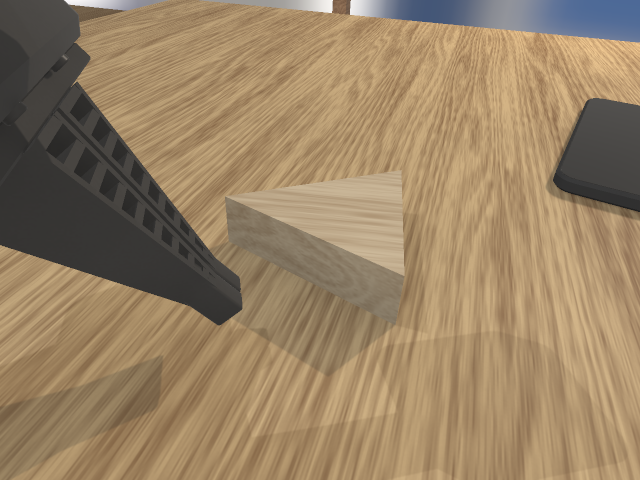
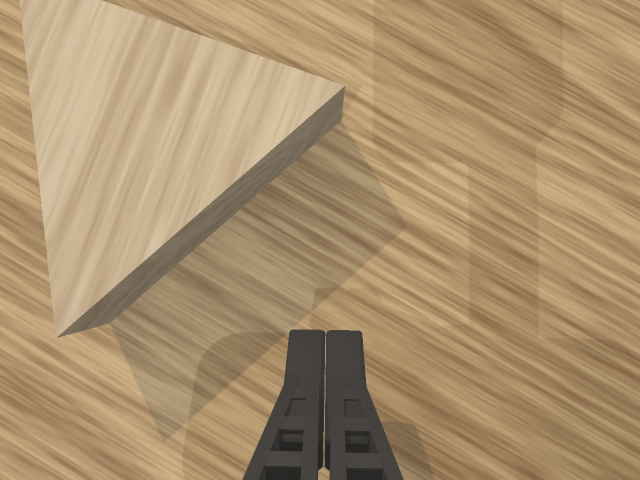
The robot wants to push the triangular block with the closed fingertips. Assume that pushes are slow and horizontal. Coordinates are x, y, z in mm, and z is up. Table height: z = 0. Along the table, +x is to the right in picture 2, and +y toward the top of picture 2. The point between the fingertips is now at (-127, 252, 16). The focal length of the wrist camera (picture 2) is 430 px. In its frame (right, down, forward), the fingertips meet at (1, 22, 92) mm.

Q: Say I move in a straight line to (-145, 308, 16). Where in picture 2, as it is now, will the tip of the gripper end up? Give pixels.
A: (245, 86)

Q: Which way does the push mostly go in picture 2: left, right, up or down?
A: up

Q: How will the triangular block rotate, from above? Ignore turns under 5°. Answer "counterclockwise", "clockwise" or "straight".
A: counterclockwise

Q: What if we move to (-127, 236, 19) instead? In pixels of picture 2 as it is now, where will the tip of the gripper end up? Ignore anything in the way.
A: (325, 426)

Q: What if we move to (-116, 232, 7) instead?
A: (373, 420)
